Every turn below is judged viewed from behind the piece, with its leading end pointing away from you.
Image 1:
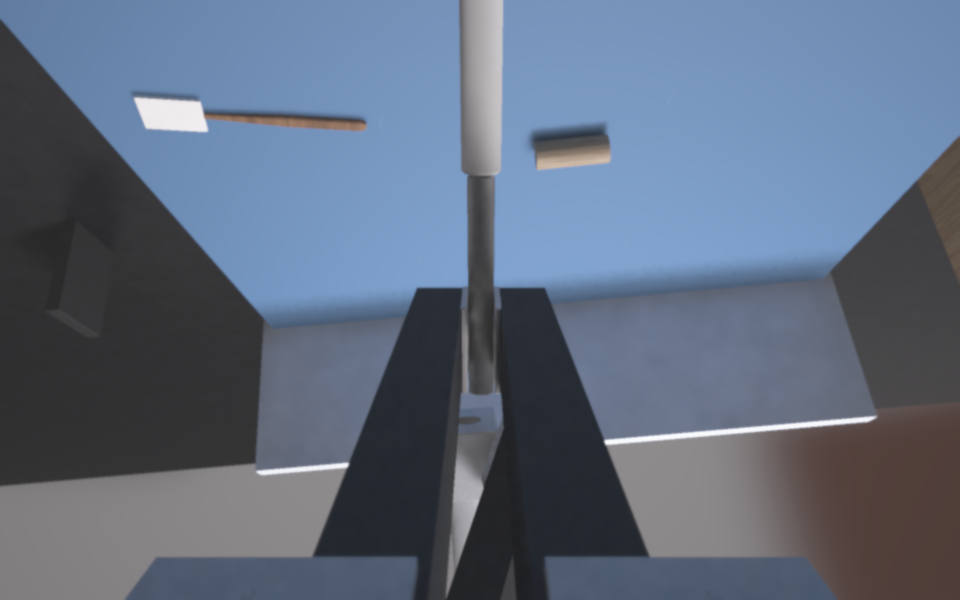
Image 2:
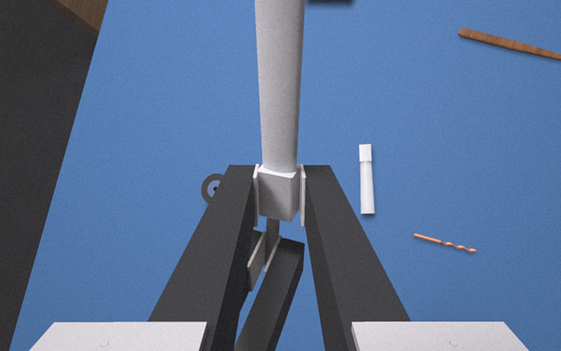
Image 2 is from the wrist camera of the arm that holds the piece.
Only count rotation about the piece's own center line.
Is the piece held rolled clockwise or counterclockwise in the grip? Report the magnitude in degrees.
21° clockwise
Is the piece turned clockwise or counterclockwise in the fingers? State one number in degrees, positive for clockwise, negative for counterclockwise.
21
